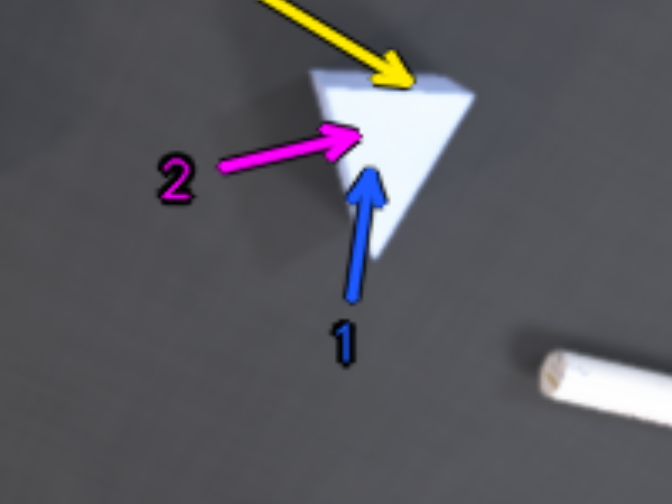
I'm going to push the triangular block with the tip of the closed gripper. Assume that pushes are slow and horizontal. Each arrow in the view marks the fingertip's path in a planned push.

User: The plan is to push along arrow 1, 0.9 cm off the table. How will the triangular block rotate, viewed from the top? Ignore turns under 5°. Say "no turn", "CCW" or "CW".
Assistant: no turn

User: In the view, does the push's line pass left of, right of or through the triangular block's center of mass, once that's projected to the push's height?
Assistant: Through it

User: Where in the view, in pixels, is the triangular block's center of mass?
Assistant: (380, 138)

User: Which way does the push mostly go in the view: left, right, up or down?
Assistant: up

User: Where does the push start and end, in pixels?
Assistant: From (352, 297) to (369, 174)
